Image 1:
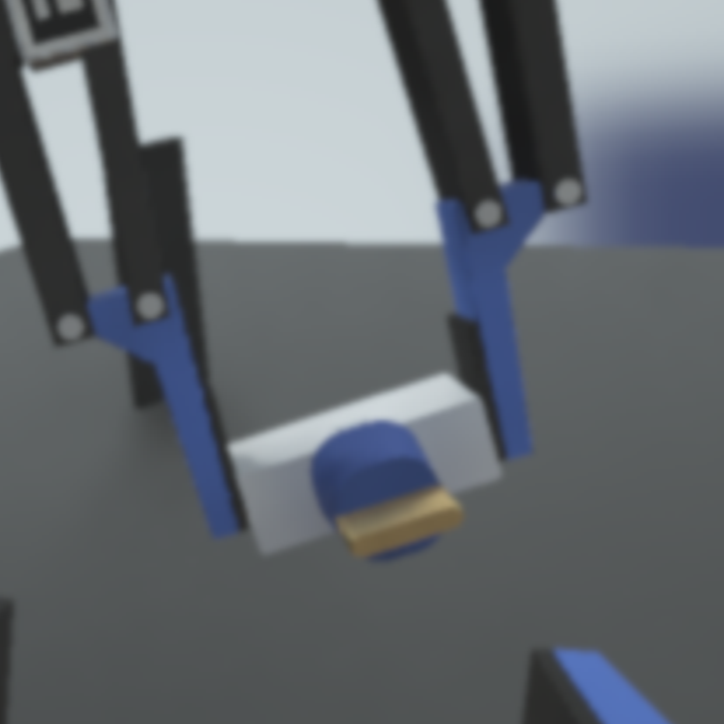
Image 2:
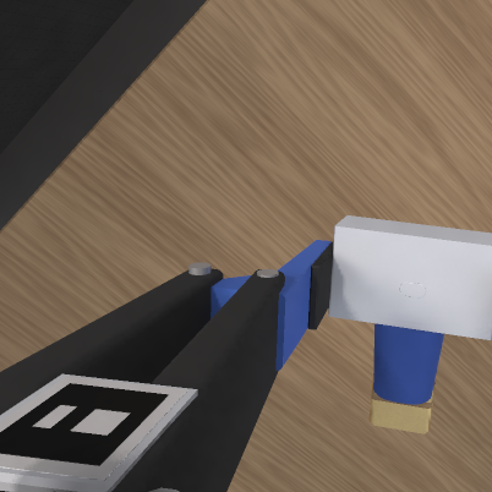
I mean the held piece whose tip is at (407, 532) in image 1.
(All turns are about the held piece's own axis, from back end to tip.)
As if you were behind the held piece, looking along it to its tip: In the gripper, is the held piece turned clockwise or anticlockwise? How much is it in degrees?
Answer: Clockwise, 3°
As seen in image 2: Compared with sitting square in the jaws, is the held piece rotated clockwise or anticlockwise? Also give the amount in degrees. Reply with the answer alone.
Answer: Clockwise, 3°
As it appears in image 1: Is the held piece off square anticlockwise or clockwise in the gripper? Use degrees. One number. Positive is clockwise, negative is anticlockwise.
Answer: -3
